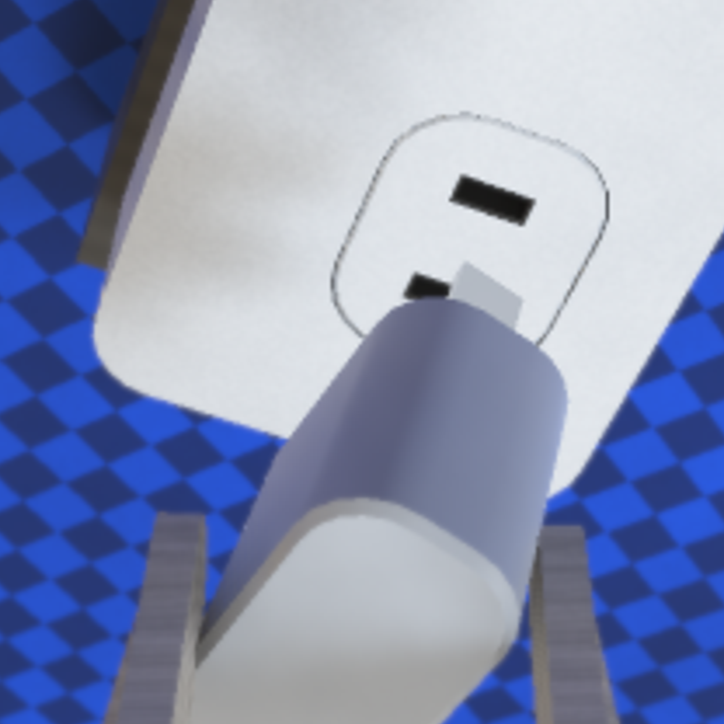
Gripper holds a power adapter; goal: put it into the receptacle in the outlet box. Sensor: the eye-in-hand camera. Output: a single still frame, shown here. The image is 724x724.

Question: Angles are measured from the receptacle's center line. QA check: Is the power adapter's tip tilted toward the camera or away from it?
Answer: The tip is tilted 5° away from the camera.
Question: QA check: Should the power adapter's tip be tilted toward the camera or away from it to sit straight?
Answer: The tip should be tilted 5° toward the camera.
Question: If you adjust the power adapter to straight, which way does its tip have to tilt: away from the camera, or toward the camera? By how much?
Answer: Toward the camera, 5 degrees
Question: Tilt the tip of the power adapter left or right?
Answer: Left
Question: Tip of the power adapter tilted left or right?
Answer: Right
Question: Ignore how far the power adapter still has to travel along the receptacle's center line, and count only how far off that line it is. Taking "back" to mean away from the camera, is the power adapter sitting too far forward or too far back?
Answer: too far forward
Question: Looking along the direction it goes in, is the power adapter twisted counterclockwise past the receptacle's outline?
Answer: No.
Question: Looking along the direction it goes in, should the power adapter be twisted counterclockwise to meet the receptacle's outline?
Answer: Yes.
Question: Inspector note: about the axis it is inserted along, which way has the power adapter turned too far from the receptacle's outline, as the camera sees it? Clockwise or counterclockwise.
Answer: clockwise
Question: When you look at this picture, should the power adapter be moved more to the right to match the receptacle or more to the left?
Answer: right
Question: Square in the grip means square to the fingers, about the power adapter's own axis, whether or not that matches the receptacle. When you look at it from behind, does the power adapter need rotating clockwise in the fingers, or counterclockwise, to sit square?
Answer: counterclockwise
